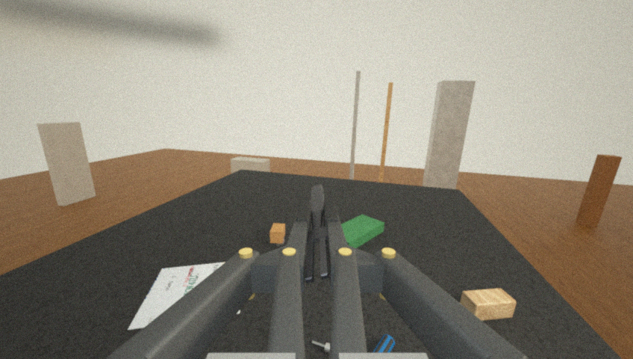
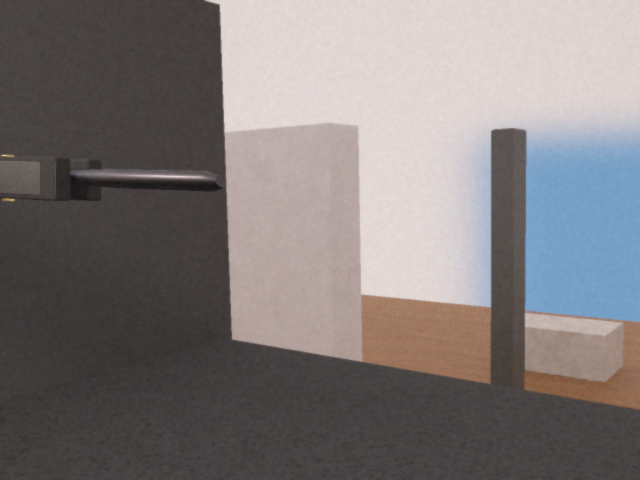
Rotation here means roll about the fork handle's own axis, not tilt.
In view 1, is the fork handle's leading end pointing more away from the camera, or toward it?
away
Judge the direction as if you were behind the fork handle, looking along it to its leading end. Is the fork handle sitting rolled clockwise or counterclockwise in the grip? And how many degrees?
15.2° counterclockwise
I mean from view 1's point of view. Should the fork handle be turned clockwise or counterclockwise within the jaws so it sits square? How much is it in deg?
15.2° clockwise
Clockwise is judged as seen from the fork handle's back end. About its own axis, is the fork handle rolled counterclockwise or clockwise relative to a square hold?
counterclockwise
